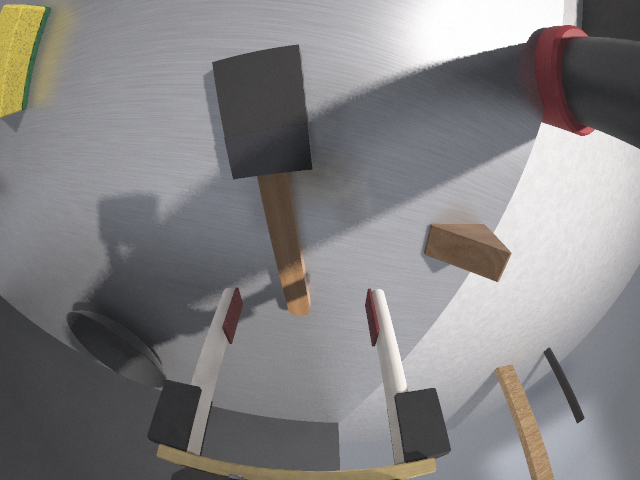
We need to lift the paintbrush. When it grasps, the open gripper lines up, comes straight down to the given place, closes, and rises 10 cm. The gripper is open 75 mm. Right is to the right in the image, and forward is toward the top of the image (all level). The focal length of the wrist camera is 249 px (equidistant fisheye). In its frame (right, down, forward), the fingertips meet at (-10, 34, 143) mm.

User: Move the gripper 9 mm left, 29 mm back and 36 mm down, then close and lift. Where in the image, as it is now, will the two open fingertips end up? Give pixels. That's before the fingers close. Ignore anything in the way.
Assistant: (248, 288) and (344, 289)

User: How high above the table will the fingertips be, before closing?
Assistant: 11 mm

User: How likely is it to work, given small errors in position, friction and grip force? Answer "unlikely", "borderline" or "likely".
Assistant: borderline
